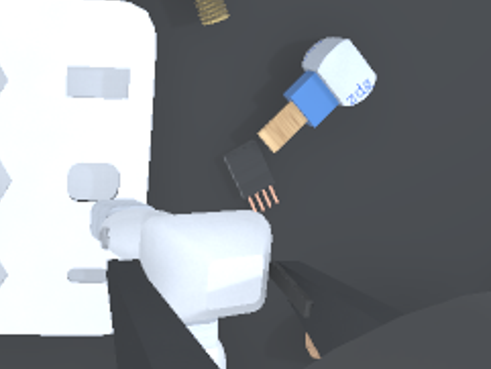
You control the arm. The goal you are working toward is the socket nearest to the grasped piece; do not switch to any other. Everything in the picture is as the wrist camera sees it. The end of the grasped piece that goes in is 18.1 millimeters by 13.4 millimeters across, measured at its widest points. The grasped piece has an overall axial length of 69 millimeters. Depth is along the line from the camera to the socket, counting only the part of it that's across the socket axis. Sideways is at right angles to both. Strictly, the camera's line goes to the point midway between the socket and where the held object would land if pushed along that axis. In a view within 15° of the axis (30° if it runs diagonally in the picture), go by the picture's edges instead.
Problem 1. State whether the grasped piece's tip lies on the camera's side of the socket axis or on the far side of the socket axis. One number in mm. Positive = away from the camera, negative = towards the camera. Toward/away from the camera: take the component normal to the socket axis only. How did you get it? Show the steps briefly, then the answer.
Tip at [114, 218], socket at [93, 182]
Gap along the axis ≈ 47.6 mm
Pushed straight in, it lands at [97, 182]
Its miss has a component of 2.2 px away from the camera
Scale that way ≈ 2.44 px/mm
Offset = 2.2 / 2.44 = 0.9 mm
So: +0.9
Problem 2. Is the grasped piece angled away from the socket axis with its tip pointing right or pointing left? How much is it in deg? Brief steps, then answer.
Tip at [114, 218]
50 mm back along its center line: [194, 260]
If it were straight, that would be at [140, 275]
The difference has a component of 55.8 px right
At about 3.8 px/mm, that's 55.8 / 3.8 = 14.7 mm
Its back end leans asin(14.7 / 50) = 17° that way, so its tip points left
So: Left, 17°
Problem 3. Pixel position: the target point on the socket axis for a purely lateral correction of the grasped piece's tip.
[109, 218]
